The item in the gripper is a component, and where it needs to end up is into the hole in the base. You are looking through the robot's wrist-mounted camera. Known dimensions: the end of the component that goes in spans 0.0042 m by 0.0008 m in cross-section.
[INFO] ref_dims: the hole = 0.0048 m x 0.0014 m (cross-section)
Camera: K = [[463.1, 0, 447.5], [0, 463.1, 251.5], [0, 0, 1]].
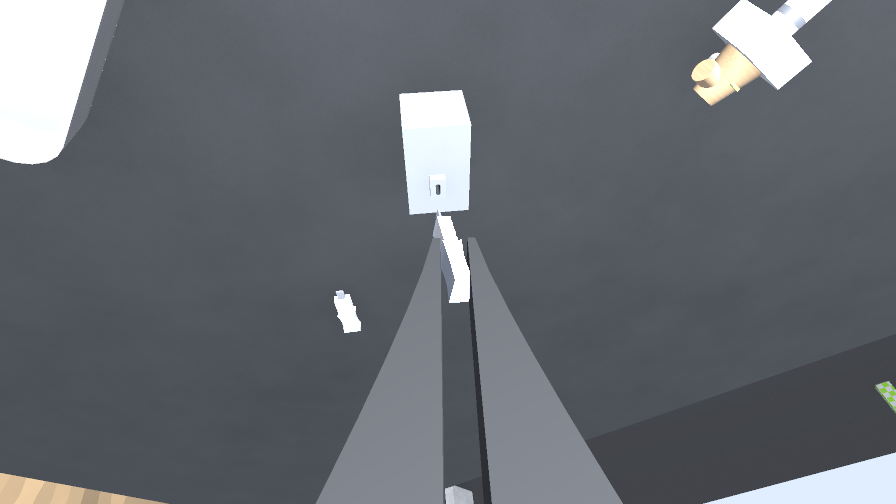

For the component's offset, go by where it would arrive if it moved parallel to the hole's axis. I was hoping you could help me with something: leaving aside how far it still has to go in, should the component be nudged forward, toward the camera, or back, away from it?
back
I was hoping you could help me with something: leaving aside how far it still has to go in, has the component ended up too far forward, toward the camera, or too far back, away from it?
forward
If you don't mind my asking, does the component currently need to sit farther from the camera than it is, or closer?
farther
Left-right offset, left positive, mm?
2 mm
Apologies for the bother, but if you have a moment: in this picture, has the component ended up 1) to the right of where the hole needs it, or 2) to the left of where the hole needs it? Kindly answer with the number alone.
2
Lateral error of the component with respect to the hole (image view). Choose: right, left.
Left
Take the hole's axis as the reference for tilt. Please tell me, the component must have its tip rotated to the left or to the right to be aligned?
To the right.
